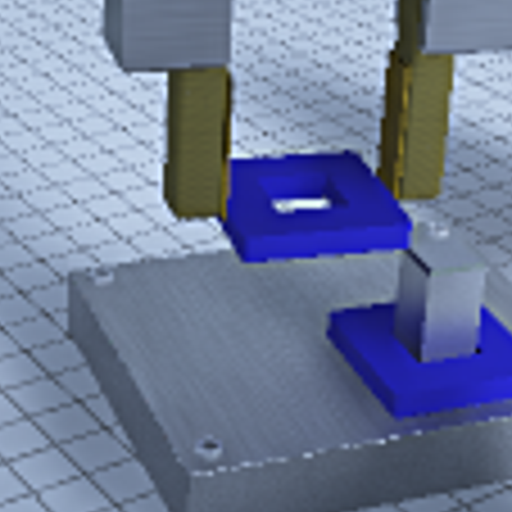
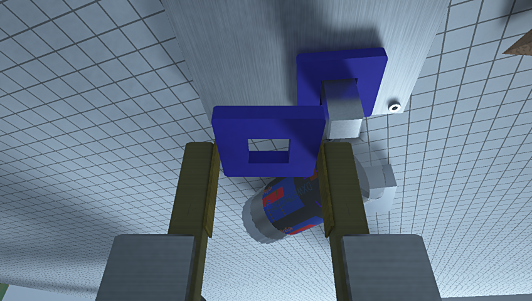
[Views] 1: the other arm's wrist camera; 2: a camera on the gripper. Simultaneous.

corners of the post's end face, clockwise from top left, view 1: (407, 245), (455, 238), (481, 263), (431, 270)
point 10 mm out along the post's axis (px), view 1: (449, 207)
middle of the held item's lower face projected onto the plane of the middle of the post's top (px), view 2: (268, 120)
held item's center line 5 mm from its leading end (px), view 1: (302, 192)
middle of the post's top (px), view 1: (443, 254)
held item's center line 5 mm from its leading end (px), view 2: (268, 151)
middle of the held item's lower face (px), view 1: (301, 216)
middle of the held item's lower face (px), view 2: (268, 138)
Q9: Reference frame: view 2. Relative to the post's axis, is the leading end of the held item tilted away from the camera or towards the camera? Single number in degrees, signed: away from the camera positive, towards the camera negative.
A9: 0
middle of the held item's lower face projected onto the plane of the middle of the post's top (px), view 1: (298, 254)
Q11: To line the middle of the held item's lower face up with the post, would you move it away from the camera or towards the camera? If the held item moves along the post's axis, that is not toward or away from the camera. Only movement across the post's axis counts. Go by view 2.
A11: away
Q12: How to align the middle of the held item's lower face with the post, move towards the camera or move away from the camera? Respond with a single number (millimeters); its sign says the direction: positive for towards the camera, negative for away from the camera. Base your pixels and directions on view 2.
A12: -9.6
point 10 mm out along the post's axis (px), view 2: (349, 152)
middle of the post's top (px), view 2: (345, 129)
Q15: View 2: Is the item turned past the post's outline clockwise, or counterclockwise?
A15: clockwise
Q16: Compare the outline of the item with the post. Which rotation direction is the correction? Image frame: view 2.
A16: Counterclockwise
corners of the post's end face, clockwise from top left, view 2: (331, 120), (362, 119), (357, 137), (329, 139)
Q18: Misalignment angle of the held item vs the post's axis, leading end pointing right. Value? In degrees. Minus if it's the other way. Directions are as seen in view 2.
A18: 0
